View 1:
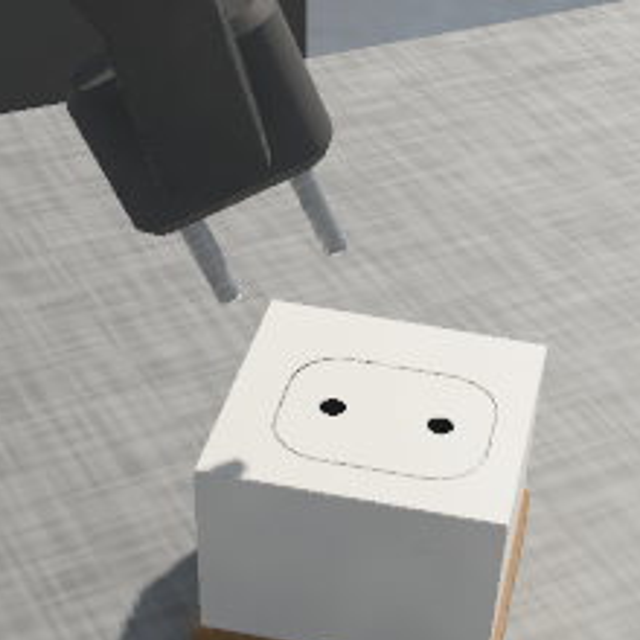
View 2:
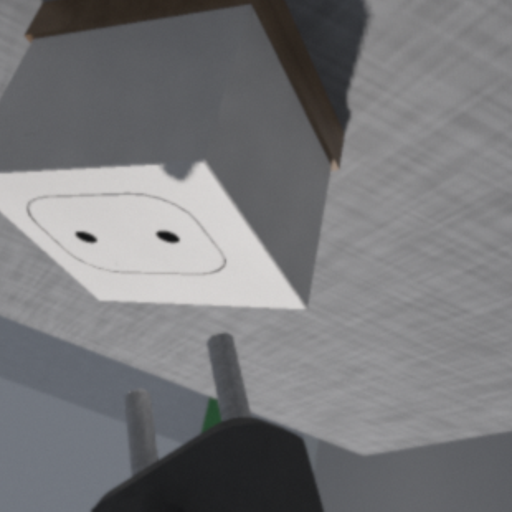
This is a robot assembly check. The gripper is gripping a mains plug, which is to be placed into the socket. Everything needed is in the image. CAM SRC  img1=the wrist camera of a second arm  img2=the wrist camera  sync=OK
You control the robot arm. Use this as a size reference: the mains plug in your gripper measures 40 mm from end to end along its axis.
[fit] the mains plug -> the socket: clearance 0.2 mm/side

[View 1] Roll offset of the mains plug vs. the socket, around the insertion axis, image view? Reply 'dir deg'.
ccw 19

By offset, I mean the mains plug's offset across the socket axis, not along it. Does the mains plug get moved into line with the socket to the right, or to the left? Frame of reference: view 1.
right

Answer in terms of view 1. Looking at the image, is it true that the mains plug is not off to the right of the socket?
Yes

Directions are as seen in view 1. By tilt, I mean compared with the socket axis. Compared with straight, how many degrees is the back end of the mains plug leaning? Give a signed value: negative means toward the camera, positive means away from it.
+5°

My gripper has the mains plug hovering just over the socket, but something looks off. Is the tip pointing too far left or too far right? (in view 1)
Too far right.

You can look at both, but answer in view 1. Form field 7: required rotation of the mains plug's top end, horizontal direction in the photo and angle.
Right, 26°

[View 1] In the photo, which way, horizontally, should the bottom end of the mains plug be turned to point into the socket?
Left

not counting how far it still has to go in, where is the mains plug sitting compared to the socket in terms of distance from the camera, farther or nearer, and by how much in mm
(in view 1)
farther, 4.5 mm

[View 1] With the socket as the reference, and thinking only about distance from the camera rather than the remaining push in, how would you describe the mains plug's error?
Further from the camera than the target
